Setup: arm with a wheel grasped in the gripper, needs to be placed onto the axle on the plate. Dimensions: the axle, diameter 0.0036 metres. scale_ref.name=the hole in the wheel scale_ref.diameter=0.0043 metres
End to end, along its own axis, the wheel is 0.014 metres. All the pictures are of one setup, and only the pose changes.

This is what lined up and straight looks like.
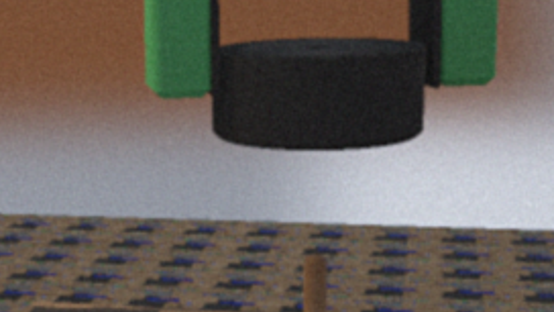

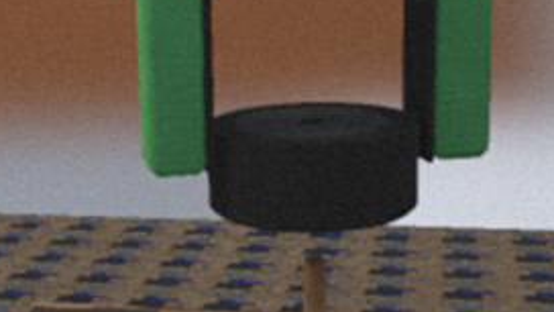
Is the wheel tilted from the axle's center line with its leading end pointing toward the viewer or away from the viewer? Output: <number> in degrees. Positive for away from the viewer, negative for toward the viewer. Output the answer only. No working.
3
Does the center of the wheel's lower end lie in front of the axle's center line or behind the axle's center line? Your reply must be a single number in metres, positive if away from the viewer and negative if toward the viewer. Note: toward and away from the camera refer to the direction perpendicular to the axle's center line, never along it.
-0.001

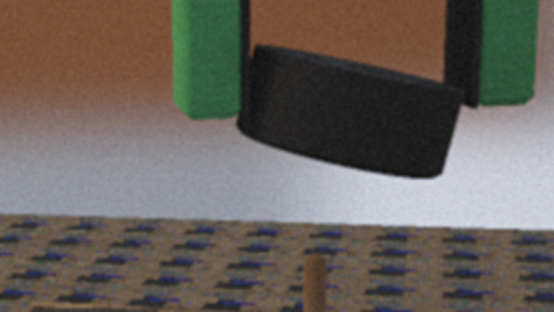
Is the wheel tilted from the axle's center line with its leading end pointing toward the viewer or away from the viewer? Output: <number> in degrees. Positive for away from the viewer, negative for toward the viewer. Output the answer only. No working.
-3
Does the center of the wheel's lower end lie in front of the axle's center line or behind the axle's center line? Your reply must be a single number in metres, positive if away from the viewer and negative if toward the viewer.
-0.002

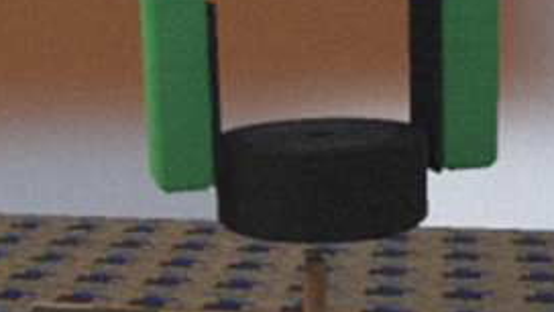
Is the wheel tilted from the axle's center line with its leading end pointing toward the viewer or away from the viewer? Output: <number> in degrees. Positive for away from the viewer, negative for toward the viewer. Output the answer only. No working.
0
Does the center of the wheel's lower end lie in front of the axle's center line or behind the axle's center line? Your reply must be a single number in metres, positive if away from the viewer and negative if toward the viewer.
-0.002

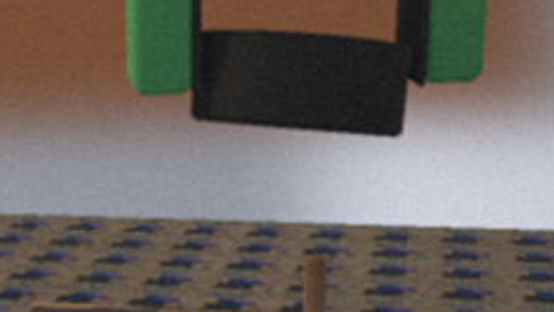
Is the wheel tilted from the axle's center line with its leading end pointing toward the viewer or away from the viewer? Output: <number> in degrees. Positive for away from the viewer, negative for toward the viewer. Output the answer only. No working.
-10
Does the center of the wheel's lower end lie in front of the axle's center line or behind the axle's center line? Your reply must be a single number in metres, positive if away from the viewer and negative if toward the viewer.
-0.004

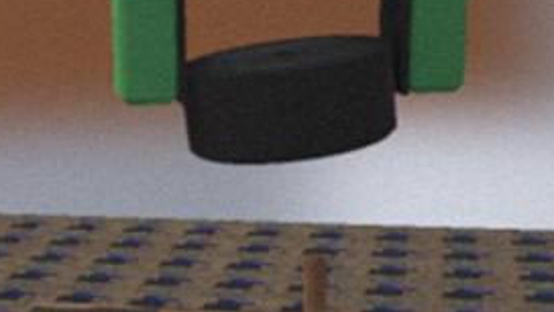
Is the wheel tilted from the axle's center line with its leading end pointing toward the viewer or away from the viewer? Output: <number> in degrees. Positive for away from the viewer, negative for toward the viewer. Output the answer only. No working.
3

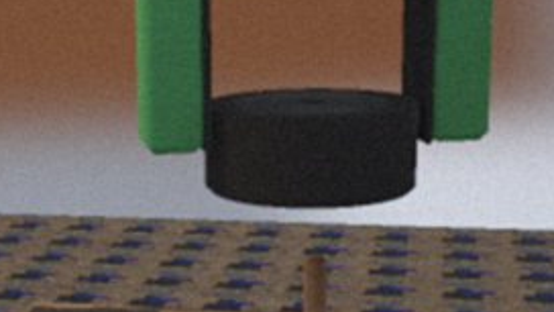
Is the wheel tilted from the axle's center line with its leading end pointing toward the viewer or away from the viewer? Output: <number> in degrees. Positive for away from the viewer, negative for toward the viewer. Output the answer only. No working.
0
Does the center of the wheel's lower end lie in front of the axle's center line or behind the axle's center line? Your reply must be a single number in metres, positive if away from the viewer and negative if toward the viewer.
-0.002

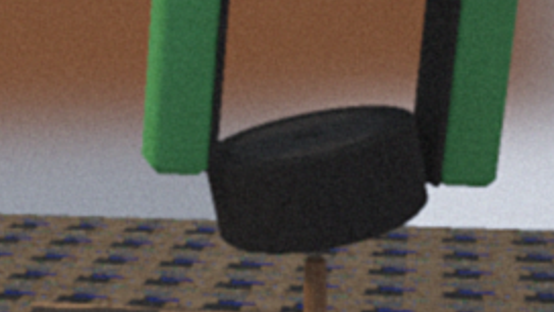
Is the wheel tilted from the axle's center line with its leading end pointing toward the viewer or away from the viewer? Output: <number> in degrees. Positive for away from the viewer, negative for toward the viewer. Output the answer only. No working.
4
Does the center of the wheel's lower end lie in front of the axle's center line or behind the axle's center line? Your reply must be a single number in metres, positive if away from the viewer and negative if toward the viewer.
-0.004
